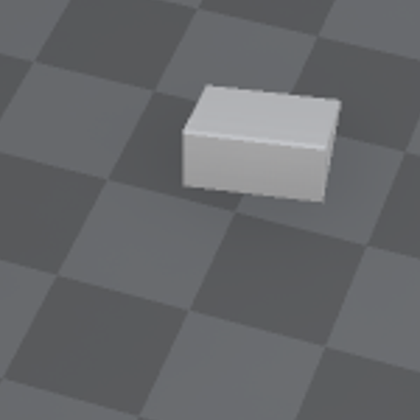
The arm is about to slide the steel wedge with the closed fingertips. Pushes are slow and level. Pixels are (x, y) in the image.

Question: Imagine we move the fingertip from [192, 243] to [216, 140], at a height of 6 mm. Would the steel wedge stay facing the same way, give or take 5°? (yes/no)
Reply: no
